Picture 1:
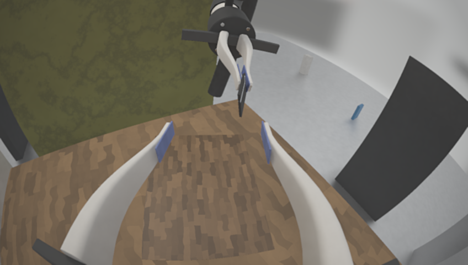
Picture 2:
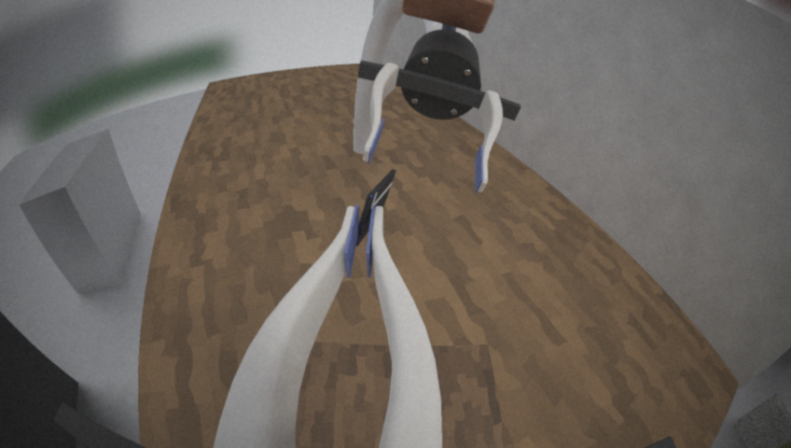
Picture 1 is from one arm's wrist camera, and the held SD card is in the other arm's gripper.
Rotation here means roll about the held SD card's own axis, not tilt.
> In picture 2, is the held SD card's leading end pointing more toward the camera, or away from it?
away
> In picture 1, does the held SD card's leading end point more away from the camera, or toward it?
toward
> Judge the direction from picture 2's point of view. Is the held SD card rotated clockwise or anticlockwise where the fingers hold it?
clockwise
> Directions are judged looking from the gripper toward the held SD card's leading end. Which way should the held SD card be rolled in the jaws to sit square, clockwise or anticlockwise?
anticlockwise
